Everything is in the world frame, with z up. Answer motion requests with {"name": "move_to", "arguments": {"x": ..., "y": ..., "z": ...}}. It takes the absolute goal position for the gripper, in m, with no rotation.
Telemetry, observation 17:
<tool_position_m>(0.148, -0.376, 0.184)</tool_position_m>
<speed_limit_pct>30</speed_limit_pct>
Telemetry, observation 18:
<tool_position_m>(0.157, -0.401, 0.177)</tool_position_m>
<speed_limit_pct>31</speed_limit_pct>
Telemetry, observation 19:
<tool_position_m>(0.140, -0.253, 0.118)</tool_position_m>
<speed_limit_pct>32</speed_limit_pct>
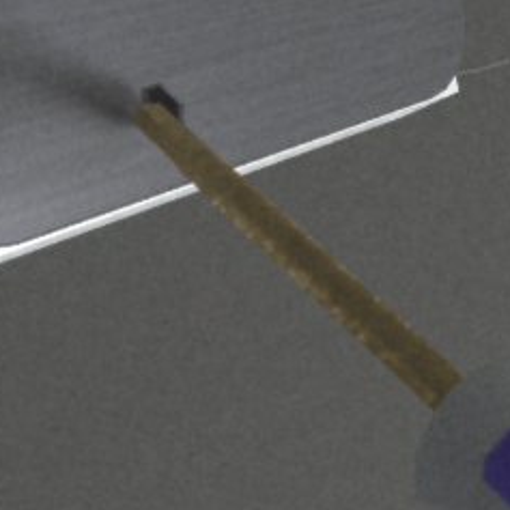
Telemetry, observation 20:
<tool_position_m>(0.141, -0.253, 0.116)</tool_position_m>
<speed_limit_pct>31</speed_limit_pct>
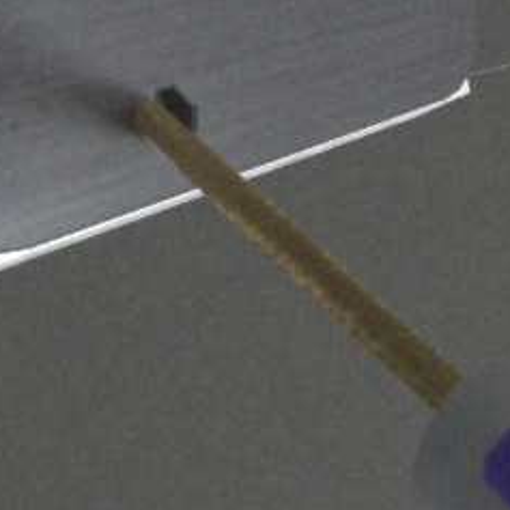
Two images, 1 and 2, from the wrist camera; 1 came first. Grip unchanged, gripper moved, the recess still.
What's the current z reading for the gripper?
0.116 m

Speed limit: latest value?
31%

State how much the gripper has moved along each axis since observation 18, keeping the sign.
(-0.016, 0.148, -0.061)
